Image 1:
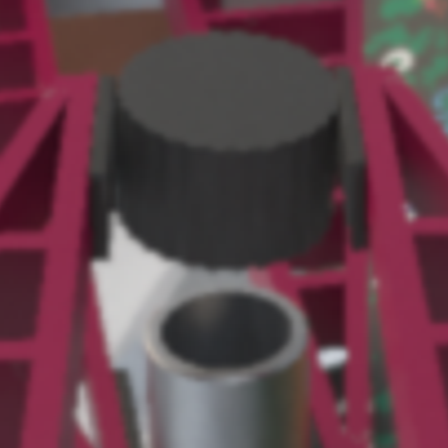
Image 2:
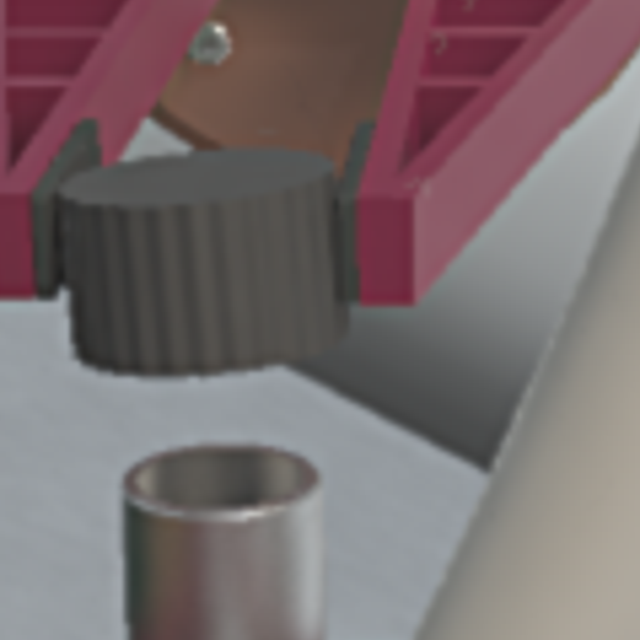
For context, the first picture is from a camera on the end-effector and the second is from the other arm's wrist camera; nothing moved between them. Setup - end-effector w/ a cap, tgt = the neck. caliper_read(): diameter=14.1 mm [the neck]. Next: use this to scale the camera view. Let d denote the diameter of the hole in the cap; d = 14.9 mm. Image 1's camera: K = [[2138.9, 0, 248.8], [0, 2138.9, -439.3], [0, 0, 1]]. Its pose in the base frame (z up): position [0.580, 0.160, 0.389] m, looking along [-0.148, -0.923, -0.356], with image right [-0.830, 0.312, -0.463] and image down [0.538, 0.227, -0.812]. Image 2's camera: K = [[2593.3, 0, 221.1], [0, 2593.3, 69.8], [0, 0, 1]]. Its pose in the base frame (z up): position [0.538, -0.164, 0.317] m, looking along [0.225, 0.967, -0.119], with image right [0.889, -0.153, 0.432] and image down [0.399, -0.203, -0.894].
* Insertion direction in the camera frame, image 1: [0.03, 0.97, 0.25]
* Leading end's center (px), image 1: [223, 204]

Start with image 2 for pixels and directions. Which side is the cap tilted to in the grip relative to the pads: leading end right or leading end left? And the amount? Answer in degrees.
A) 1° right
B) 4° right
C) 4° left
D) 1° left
B

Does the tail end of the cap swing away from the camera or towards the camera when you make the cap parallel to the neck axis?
Towards

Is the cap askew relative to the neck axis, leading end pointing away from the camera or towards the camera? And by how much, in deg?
Towards, 4°
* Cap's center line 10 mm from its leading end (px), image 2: [197, 195]
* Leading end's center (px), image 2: [210, 340]

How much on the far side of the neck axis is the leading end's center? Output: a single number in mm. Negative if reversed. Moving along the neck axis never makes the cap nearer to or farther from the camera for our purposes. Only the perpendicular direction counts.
-2

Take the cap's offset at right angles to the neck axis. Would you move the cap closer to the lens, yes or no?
No
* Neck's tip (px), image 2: [220, 477]
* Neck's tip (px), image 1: [226, 329]
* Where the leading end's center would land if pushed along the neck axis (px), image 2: [215, 488]
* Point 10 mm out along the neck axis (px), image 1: [223, 225]
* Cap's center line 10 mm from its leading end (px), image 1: [228, 102]

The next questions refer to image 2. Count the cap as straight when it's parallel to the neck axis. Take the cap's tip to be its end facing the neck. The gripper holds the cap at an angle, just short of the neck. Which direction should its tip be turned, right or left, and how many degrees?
Left, 3 degrees

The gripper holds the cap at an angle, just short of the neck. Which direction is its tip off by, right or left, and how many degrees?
Right, 3 degrees
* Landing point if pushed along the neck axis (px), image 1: [226, 314]
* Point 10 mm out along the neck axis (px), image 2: [216, 339]
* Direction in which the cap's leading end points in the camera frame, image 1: [-0.04, 0.95, 0.29]

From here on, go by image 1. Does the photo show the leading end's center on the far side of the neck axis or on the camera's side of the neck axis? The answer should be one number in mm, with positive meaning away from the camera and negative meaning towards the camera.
2

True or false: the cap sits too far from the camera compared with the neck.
True
